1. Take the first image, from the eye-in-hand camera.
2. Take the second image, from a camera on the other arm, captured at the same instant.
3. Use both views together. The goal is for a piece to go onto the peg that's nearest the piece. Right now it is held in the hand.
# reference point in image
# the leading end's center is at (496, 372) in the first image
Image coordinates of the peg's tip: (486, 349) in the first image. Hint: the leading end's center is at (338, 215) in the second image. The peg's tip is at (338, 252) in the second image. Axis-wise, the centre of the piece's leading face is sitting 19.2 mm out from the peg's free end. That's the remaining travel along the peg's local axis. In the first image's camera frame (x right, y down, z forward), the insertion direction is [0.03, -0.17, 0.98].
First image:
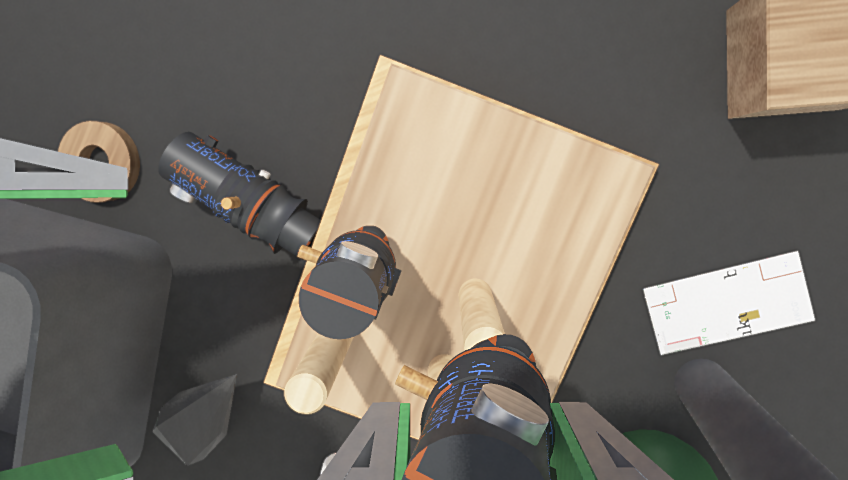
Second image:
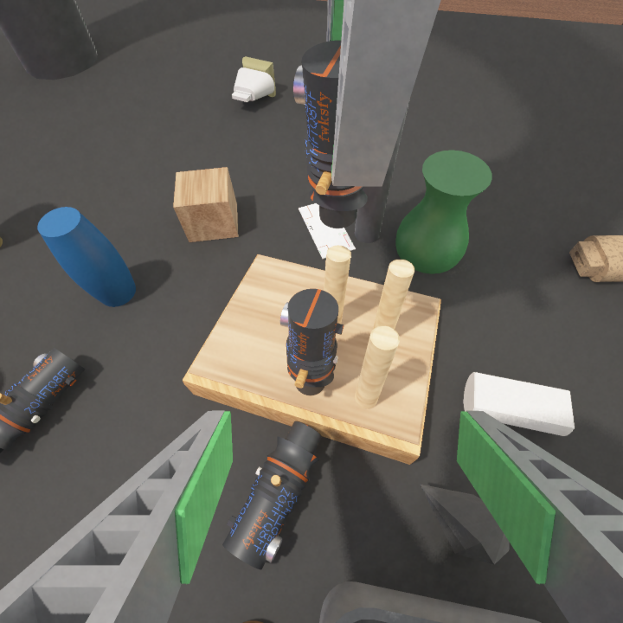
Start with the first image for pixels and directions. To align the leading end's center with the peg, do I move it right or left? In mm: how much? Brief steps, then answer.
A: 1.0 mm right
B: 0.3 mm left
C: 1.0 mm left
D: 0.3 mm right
Leading end at (496, 372), peg at (486, 349)
Gap along the axis ≈ 19.2 mm
Pushed straight on, it lands at (489, 342)
Its miss has a component of 4.3 px right
Scale that way ≈ 4.12 px/mm
Offset = 4.3 / 4.12 = 1.0 mm
Answer: C
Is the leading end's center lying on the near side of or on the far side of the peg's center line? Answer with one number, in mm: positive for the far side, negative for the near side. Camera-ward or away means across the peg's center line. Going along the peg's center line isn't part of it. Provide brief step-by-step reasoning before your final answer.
The first image: leading end at (496, 372), peg at (486, 349)
The second image: leading end at (338, 215), peg at (338, 252)
Let g be the gap along the axis, d the offset away from the first image's camera, and s the offset to the right in the first image
s ≈ 1.0 mm
In the first image it looks 5.2 mm out along the axis: 0.35 g + 0.94 d - 0.01 s = 5.2
In the second image it looks 14.4 mm out along the axis: 0.74 g + 0.26 d + 0.62 s = 14.4
Solving: g = 19.2 mm, d = -1.6 mm
Answer: -1.6
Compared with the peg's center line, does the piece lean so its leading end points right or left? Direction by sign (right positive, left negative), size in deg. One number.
6
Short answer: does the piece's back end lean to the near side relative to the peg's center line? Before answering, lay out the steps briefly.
If it were straight, the piece would be seen about 23° from end-on
It's seen about 17° from end-on
Its back end leans 23 - 17 = 6° to the near side, so its leading end points to the far side
Answer: Yes
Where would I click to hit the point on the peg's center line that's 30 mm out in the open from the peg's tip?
(497, 402)
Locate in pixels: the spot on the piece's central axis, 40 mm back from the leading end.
(483, 450)
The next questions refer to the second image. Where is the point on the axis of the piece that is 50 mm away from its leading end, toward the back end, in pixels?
(337, 86)
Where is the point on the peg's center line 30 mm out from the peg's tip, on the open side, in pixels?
(345, 192)
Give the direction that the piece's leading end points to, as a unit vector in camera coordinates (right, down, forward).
[0.07, 0.50, 0.86]
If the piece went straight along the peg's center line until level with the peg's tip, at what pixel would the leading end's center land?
(334, 251)
